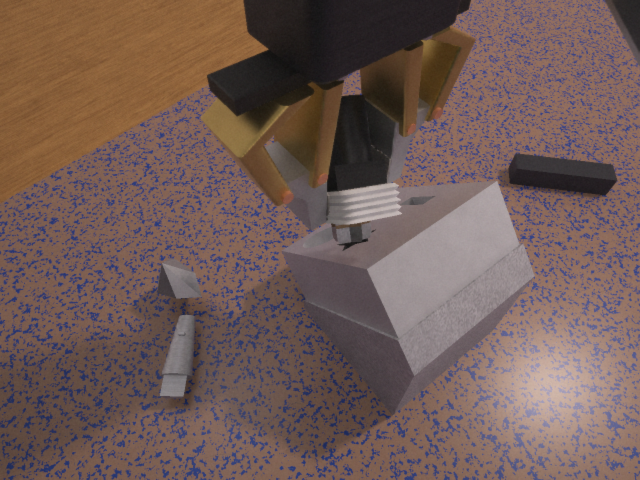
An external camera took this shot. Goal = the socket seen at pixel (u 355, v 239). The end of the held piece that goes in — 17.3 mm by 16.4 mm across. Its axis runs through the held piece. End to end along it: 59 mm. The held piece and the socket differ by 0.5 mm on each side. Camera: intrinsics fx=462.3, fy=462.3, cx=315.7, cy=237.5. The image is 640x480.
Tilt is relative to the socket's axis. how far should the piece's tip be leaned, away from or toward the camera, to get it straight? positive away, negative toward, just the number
+8°
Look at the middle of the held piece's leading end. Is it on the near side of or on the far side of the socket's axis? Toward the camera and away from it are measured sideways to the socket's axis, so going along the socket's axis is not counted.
near side
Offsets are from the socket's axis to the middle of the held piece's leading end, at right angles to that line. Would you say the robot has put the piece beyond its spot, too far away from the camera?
No
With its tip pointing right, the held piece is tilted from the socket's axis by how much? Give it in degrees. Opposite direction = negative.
-17
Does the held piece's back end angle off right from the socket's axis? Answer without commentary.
yes
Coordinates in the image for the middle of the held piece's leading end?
(352, 240)
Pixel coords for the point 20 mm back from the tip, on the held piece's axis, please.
(346, 194)
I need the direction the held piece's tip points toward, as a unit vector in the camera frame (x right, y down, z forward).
[0.14, 0.98, 0.14]
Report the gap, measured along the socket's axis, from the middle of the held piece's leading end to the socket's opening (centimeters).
0.9
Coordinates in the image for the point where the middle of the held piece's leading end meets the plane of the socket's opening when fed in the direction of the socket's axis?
(360, 257)
